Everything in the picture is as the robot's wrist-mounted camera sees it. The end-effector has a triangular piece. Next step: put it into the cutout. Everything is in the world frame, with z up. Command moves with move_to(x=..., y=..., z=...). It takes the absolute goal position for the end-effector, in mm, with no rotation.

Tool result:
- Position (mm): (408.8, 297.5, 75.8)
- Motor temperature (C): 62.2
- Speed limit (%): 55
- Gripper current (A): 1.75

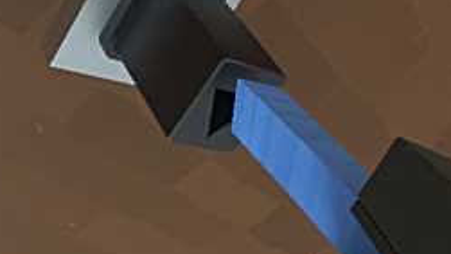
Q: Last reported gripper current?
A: 1.75 A

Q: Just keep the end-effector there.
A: move_to(x=408.8, y=297.5, z=75.8)

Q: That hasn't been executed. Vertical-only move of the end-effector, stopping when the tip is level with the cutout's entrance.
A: move_to(x=408.8, y=297.5, z=72.4)
